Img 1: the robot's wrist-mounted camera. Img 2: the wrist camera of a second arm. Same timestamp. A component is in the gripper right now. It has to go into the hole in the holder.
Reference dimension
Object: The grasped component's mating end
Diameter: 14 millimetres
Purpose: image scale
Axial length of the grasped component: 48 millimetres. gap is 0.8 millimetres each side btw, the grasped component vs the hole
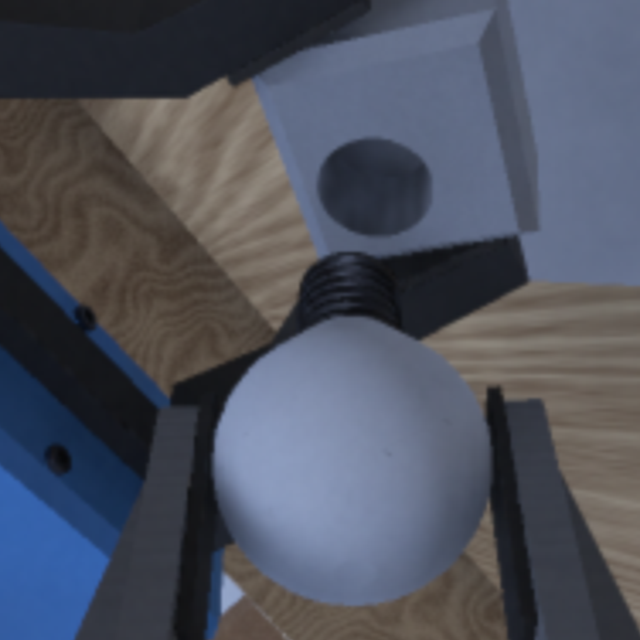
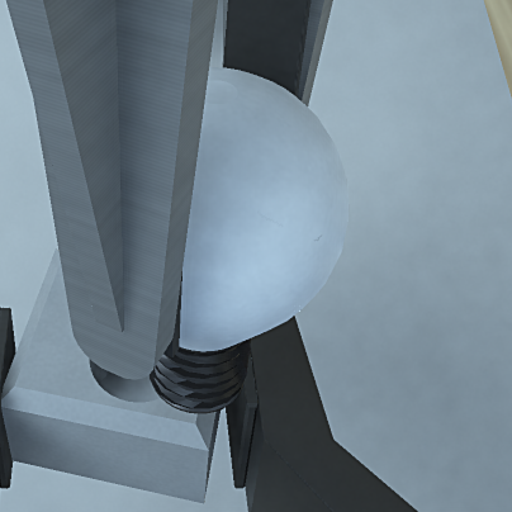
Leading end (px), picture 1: (348, 290)
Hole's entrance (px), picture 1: (375, 189)
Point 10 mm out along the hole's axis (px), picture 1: (369, 235)
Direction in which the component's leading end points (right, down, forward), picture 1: [-0.02, -0.71, 0.70]
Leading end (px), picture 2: (197, 375)
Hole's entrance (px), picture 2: (139, 357)
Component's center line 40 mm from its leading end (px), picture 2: (212, 154)
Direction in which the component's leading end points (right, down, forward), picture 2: [0.01, 0.77, 0.63]
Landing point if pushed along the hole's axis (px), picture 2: (195, 402)
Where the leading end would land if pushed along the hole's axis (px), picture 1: (354, 254)
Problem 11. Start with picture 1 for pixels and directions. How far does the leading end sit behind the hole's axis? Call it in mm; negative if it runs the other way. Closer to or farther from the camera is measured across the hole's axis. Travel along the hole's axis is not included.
11
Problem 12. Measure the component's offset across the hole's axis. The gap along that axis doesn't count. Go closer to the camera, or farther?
Closer.
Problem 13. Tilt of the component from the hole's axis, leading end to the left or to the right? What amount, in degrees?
Left, 6 degrees
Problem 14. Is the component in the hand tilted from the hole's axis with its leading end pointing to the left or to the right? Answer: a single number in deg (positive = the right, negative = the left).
-6
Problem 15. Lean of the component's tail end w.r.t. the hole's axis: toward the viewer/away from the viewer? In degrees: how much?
Toward, 3 degrees
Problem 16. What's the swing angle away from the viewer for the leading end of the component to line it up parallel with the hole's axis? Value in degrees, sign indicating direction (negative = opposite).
-3
